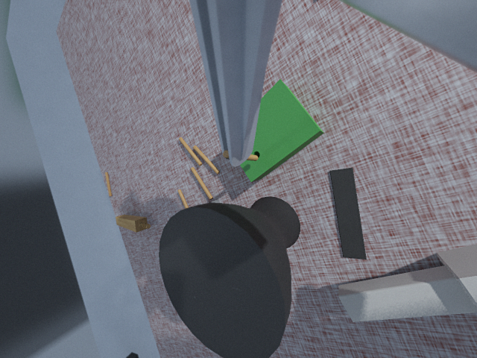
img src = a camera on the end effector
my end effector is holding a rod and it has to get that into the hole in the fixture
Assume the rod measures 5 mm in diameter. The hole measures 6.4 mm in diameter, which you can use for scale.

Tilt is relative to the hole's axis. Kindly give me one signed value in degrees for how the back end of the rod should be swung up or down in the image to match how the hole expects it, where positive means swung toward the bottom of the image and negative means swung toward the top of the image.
+4.7°

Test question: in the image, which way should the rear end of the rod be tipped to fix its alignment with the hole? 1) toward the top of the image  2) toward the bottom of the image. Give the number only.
2

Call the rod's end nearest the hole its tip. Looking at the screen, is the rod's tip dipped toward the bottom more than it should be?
Yes

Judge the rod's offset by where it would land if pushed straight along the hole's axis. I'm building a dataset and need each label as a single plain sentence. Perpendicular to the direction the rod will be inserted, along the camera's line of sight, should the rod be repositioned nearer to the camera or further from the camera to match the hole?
It should be repositioned further from the camera.

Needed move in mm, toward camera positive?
-2.3 mm

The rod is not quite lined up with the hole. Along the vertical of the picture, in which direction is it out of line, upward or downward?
Downward

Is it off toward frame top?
No

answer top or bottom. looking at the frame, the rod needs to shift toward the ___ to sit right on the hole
top

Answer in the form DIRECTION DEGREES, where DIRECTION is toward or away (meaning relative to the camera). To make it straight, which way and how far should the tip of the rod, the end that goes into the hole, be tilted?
toward 3.8

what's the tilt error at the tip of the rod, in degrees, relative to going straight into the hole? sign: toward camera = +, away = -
-3.8°

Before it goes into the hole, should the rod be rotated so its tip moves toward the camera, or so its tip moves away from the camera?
It should be rotated so its tip moves toward the camera.
